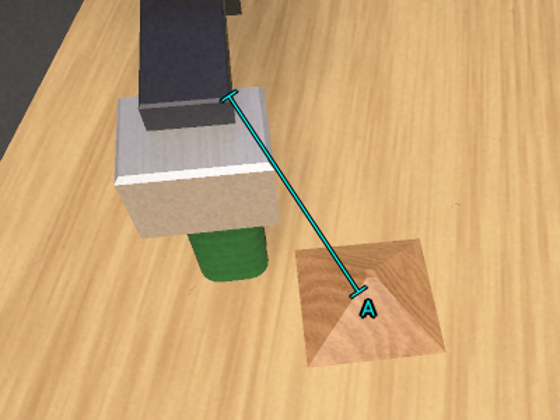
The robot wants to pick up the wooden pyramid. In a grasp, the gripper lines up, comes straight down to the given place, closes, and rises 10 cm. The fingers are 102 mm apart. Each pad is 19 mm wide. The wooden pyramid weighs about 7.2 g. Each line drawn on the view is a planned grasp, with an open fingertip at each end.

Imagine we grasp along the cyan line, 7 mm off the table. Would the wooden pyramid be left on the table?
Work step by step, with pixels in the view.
Open fingertips: (228, 96) and (358, 291)
Way in: a finger hits the wooden pyramid at (374, 271).
Answer: Yes.
